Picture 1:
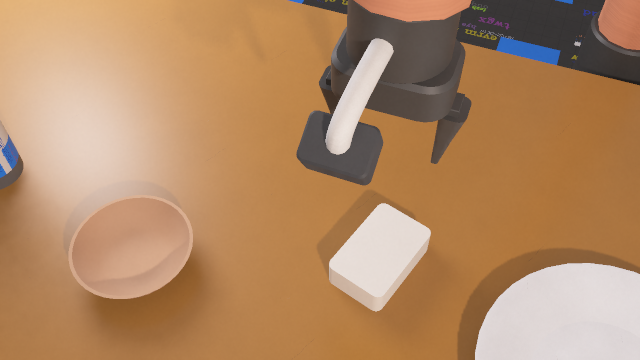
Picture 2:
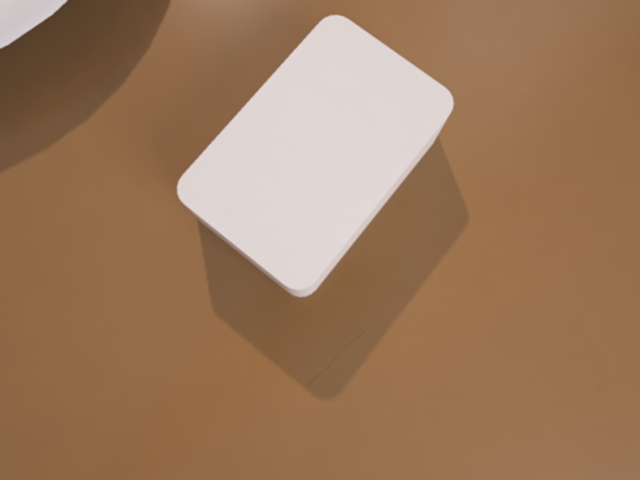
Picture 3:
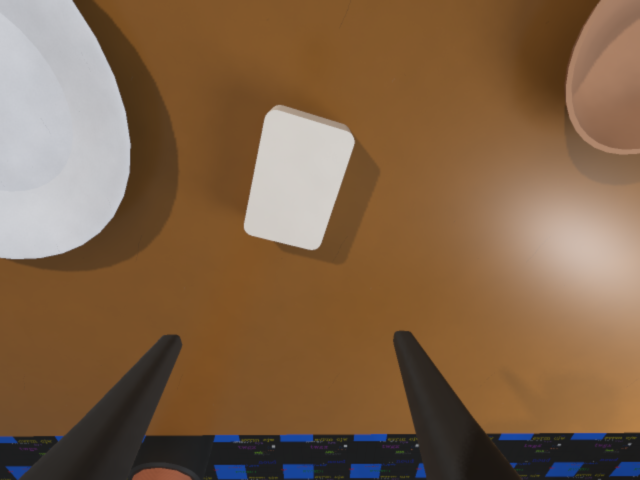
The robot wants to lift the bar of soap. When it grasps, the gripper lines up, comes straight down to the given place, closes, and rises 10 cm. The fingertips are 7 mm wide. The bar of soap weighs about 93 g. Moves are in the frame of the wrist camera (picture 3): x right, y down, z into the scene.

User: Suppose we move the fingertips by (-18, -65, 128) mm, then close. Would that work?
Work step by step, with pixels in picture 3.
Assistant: Open fingertips: (235, 191) and (326, 189)
Their height above the table: 8 mm
Way in: a finger hits the bar of soap at (333, 200).
Answer: No

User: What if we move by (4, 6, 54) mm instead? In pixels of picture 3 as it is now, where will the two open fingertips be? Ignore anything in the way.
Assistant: (239, 317) and (374, 315)

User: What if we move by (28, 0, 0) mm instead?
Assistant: (274, 340) and (486, 337)

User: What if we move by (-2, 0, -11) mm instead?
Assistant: (155, 352) and (394, 348)

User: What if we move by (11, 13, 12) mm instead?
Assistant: (228, 368) and (418, 365)
